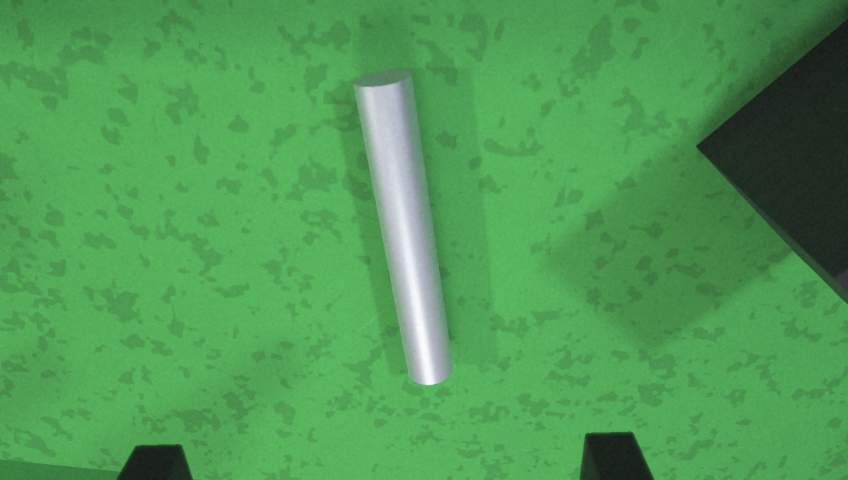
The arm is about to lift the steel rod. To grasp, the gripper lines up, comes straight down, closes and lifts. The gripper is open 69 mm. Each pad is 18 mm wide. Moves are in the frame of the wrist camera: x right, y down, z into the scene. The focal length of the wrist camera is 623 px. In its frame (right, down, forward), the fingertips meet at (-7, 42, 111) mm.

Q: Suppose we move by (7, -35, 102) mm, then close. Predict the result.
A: It's held firmly, and lifts cleanly.

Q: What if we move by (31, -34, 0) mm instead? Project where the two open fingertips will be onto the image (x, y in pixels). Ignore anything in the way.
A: (368, 291) and (758, 279)
